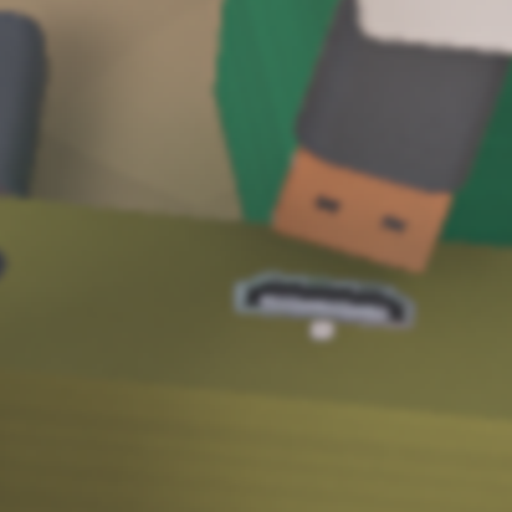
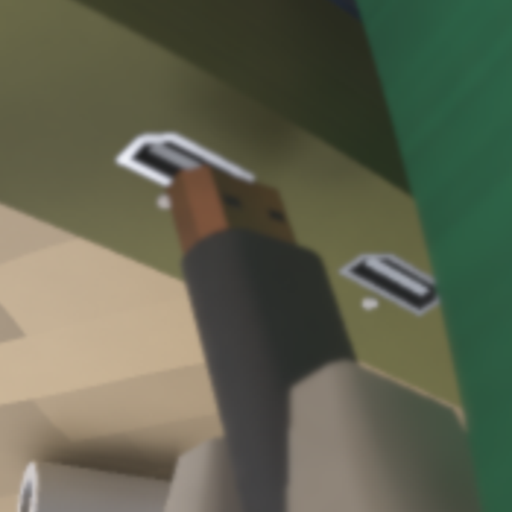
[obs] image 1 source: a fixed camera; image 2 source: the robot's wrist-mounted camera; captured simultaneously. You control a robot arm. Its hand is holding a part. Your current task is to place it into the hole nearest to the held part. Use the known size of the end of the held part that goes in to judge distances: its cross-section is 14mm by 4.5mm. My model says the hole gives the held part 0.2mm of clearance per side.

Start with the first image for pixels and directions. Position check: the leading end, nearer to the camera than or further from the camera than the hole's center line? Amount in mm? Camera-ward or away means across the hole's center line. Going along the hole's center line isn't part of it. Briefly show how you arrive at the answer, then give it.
The first image: leading end at x=347, y=240, hole at x=325, y=299
The second image: leading end at x=229, y=188, hole at x=195, y=172
Let g be the gap along the axis, d the offset away from the first image's camera, and s the offset to the right in the first image
s ≈ 1.4 mm
In the first image it looks 5.5 mm out along the axis: 0.84 g + 0.55 d = 5.5
In the second image it looks 1.8 mm out along the axis: 0.71 g - 0.53 d + 0.46 s = 1.8
Solving: g = 4.2 mm, d = 3.5 mm
=> 3.5 mm further
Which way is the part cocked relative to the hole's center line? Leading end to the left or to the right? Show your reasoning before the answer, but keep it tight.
Leading end at x=347, y=240
20 mm back along its center line: x=416, y=55
If it were straight, that would be at x=368, y=50
The difference has a component of 47.8 px to the right
At about 11.35 px/mm, that's 47.8 / 11.35 = 4.2 mm
Its tail end leans asin(4.2 / 20) = 12° that way, so its leading end points to the left
=> Left
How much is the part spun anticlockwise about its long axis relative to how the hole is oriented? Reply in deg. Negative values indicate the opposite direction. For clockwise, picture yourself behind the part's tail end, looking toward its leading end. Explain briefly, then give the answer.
Across its leading end, its midline runs from x=272, y=218 to x=421, y=262
Matched to the hole, that would run from x=272, y=218 to x=421, y=262
So it's rolled about 0°
=> 0
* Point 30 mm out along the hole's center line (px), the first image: x=356, y=12
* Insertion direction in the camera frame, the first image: [-0.08, 0.85, 0.52]
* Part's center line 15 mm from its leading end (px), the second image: x=268, y=311
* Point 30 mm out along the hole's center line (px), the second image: x=209, y=418
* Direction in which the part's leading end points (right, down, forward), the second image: [-0.19, -0.88, 0.43]
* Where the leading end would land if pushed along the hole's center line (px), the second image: x=227, y=159
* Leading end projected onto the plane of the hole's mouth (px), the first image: x=342, y=280
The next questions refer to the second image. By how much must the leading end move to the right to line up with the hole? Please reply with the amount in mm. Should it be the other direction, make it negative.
-3.5
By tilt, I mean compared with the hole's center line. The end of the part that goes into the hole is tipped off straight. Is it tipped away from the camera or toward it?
toward
